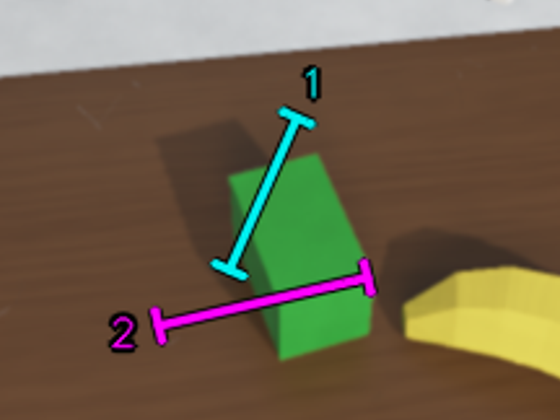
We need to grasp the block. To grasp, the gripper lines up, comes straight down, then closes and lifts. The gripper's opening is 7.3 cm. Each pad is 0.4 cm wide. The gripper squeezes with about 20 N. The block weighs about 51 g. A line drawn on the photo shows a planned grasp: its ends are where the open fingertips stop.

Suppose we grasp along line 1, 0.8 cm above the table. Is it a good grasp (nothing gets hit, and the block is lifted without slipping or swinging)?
No
